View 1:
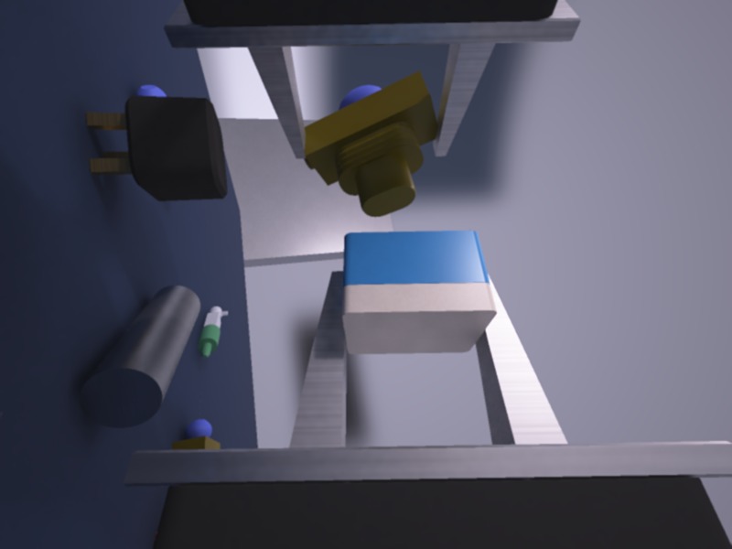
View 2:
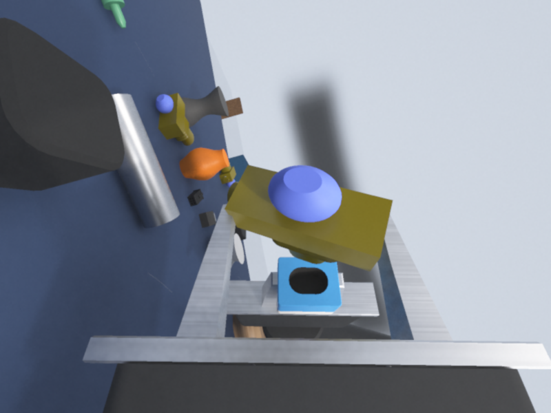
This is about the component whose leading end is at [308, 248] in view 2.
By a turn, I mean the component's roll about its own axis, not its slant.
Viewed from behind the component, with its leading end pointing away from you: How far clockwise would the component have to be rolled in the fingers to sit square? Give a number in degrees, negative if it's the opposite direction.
-21
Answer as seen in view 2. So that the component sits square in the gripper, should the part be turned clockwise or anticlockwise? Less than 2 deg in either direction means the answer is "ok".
anticlockwise
